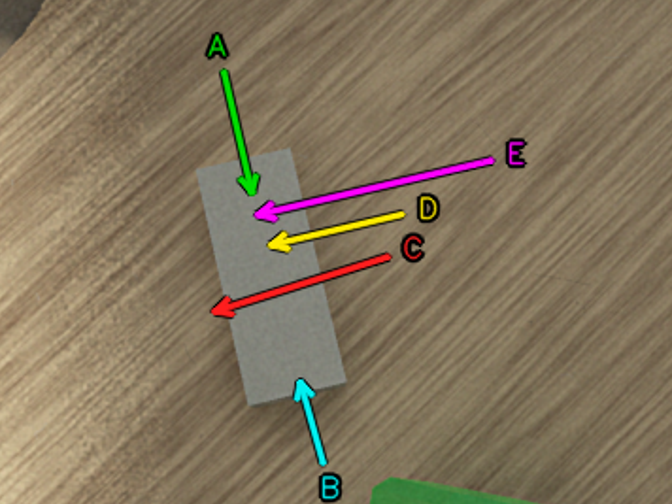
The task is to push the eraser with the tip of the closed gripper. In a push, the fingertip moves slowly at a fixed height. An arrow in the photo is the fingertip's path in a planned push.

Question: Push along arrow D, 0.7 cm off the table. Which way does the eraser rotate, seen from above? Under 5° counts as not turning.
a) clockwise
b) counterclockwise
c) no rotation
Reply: b
